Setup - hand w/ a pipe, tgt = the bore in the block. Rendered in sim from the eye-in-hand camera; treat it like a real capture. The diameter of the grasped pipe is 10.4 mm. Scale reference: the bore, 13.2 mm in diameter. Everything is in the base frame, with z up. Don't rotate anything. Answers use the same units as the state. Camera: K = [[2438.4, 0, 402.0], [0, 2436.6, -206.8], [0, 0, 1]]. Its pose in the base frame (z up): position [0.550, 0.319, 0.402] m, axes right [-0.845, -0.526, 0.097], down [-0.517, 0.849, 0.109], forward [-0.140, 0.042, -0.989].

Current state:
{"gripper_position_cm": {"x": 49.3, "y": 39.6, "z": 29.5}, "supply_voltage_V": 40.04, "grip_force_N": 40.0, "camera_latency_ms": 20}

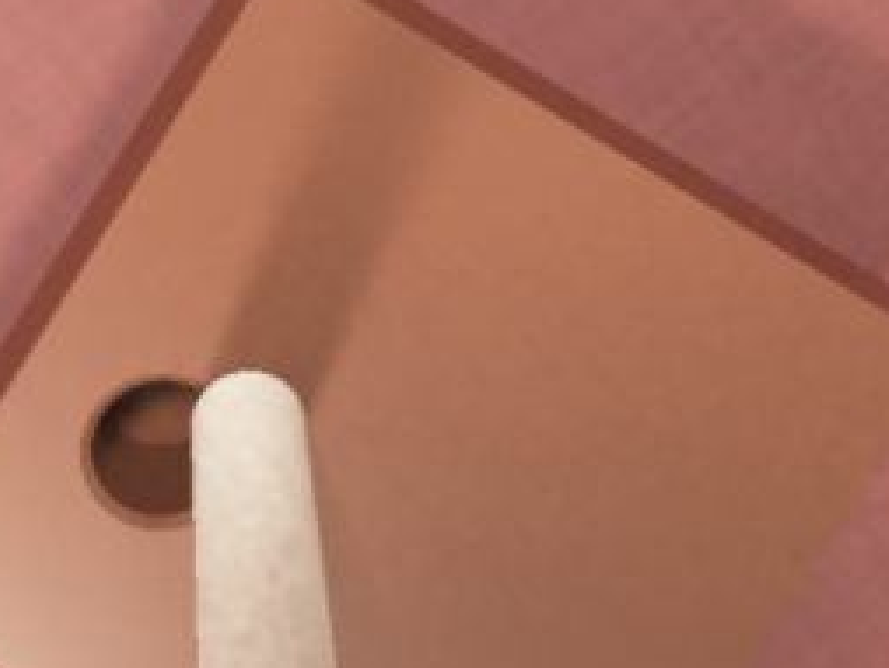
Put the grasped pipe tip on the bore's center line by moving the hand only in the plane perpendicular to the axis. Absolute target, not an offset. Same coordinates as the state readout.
{"x": 49.8, "y": 40.3, "z": 29.5}
